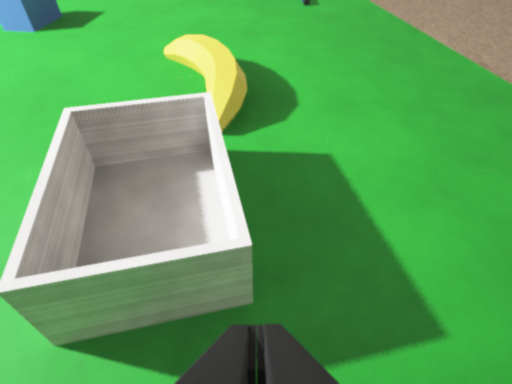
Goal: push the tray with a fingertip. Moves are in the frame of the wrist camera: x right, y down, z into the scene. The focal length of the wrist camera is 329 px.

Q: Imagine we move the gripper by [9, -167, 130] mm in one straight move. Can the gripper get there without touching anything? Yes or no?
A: No

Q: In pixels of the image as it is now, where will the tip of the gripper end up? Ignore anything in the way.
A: [268, 25]

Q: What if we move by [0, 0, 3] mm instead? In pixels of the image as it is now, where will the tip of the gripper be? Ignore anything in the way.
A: [256, 328]

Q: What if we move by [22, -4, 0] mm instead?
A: [323, 320]

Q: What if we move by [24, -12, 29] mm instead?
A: [312, 273]

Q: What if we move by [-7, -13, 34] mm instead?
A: [239, 269]

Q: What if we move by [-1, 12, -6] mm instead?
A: [254, 378]
